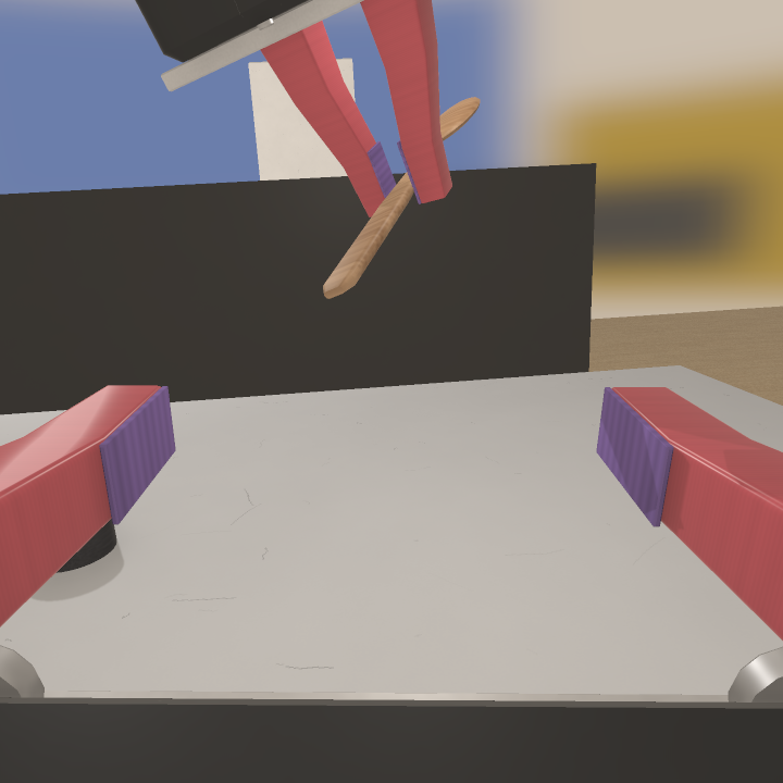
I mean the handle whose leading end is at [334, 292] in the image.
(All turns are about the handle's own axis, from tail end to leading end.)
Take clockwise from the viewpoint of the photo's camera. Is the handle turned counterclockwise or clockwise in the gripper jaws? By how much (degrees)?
10° counterclockwise

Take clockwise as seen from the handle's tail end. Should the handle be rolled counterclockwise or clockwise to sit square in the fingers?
counterclockwise

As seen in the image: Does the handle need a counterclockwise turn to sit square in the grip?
no
